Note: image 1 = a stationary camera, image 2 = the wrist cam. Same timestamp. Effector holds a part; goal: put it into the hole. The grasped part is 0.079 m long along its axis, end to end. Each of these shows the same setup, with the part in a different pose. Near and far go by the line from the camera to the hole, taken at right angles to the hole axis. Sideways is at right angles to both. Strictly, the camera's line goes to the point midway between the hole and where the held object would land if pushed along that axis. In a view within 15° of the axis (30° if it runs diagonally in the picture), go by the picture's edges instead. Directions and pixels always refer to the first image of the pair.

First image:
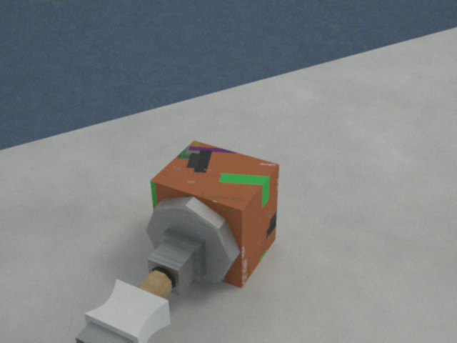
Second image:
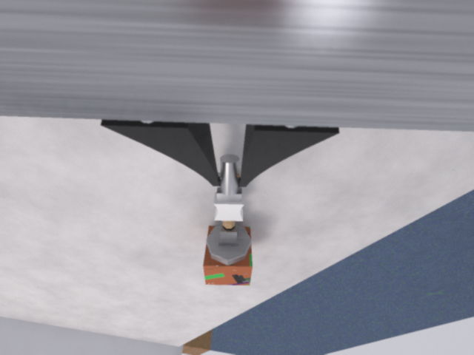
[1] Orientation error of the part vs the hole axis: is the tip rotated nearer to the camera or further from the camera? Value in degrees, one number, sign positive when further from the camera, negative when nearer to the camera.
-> 0
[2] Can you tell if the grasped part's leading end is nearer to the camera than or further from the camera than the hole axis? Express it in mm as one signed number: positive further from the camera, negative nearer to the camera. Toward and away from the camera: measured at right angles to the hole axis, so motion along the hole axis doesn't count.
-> 0
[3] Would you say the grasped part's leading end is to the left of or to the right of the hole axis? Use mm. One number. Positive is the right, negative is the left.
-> 0

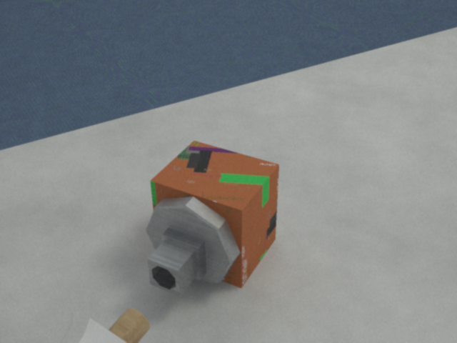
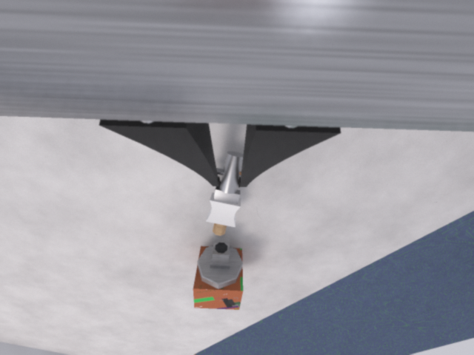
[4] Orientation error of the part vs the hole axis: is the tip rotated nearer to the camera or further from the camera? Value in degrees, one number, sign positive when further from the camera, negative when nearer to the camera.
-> -13
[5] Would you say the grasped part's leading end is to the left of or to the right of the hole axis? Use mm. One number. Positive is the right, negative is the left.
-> 3

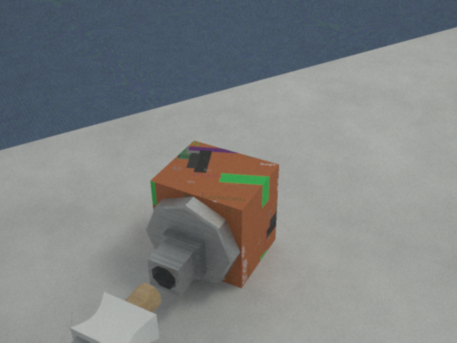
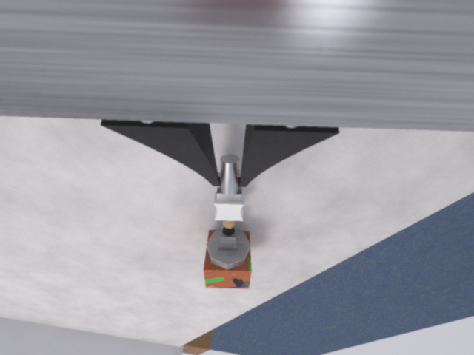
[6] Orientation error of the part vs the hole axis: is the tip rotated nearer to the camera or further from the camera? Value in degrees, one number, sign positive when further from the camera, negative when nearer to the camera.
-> 0
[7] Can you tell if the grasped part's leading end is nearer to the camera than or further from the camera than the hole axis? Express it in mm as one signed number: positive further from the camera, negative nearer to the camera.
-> 0
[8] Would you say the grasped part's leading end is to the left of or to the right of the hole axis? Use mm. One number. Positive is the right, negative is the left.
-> 0

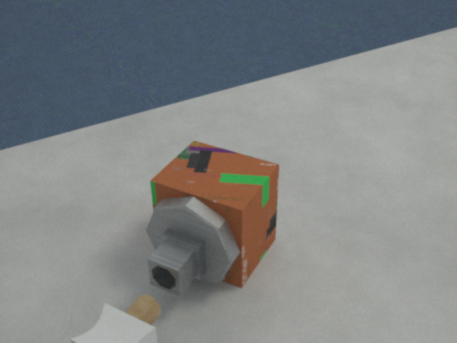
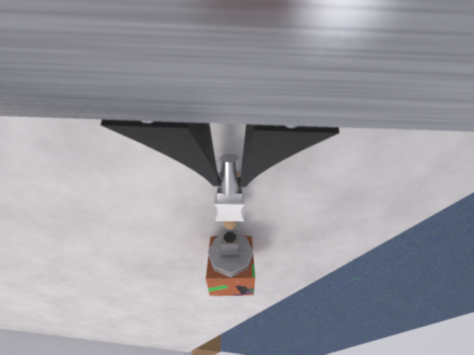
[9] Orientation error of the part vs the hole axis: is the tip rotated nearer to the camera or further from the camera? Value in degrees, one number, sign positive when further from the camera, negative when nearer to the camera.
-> -2
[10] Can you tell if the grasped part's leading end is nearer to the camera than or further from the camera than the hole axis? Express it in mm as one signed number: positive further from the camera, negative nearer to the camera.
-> 6
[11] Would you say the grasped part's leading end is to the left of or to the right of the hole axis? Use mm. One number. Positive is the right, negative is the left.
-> 3

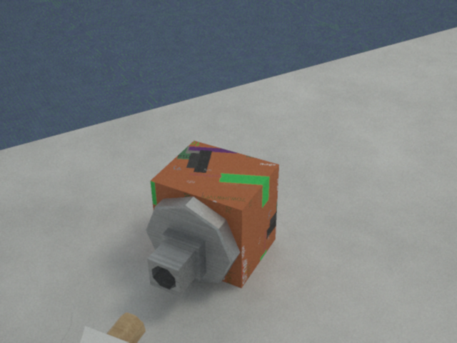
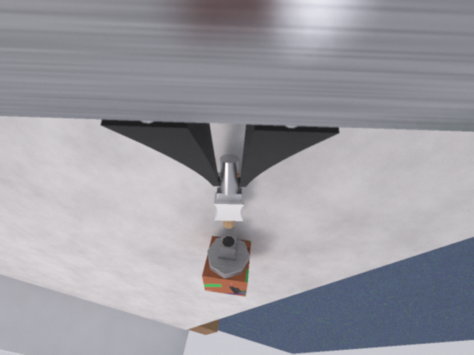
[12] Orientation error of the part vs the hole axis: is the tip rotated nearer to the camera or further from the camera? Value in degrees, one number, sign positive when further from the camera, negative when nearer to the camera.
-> -3
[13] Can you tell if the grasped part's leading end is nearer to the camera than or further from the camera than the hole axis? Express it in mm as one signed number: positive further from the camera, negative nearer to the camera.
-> 4
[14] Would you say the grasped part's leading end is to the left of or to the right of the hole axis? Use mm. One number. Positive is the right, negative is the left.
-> 3
